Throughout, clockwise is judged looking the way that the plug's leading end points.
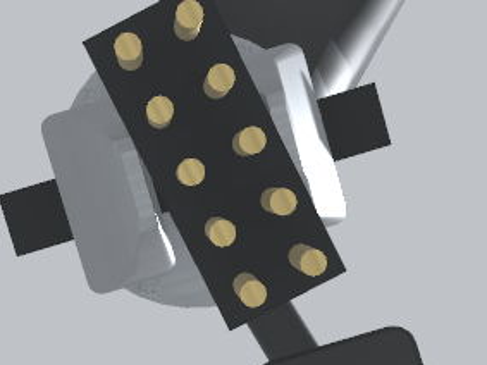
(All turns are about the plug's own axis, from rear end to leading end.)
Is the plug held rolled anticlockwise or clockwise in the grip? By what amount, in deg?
Clockwise, 11°
